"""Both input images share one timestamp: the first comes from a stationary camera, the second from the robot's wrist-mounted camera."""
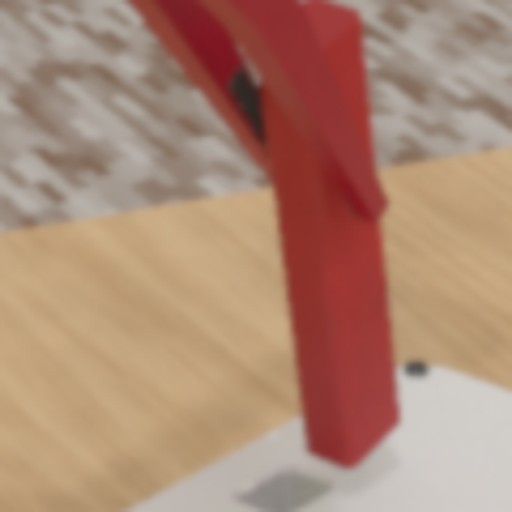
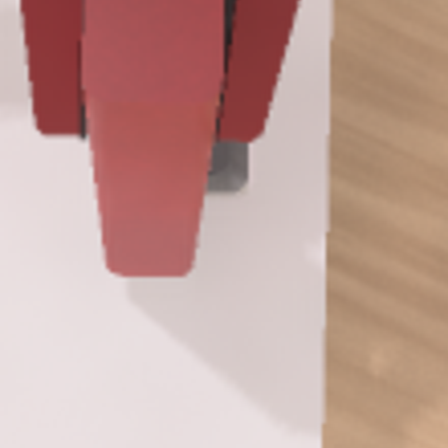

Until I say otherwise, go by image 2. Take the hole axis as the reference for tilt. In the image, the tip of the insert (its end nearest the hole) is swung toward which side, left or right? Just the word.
right

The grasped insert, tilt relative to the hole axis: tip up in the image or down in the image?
down

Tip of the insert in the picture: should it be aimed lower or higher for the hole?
higher

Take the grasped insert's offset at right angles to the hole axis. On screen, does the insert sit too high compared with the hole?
No

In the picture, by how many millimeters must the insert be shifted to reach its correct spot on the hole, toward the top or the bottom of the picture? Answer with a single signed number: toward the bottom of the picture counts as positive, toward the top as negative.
-10 mm

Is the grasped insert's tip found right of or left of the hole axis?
left

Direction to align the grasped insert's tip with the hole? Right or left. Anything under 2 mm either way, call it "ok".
right

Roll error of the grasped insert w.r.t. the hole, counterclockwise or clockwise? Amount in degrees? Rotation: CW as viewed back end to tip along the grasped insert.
clockwise, 1 degree
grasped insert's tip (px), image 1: (353, 435)
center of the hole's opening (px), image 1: (284, 490)
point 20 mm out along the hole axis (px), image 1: (290, 393)
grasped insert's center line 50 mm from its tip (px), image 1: (329, 222)
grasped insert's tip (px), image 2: (150, 211)
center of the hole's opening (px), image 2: (205, 128)
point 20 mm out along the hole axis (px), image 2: (215, 136)
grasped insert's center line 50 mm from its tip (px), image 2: (151, 119)
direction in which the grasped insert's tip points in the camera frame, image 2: [0.08, 0.24, 0.97]
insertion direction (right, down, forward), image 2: [0.05, -0.05, 1.00]
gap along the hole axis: 10 mm
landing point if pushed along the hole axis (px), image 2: (147, 204)
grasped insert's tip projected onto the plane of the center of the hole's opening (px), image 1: (350, 483)

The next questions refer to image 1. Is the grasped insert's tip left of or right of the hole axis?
right

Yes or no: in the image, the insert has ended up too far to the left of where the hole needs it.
No
